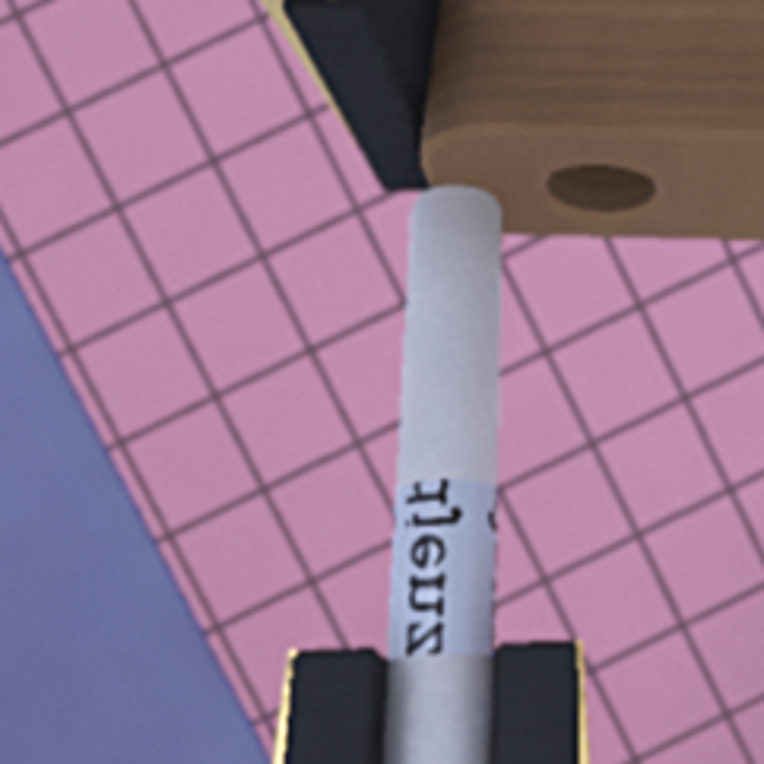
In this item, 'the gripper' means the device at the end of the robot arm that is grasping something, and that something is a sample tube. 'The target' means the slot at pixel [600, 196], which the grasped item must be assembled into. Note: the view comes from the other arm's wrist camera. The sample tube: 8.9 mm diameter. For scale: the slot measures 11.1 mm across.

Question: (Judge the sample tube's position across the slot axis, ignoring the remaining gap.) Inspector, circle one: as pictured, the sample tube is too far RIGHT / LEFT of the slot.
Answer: Left
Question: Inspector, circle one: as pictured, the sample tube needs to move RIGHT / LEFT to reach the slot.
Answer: Right
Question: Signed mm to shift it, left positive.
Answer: -14 mm
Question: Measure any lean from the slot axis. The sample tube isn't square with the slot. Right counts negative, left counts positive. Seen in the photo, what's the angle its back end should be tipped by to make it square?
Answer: 3.9°
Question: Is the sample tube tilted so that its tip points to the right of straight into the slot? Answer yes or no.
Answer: no
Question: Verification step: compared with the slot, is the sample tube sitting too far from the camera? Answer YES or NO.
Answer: YES
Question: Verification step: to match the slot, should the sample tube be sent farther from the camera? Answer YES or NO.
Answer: NO
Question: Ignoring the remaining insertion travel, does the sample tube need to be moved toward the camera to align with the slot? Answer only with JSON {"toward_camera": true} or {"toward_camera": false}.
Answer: {"toward_camera": true}
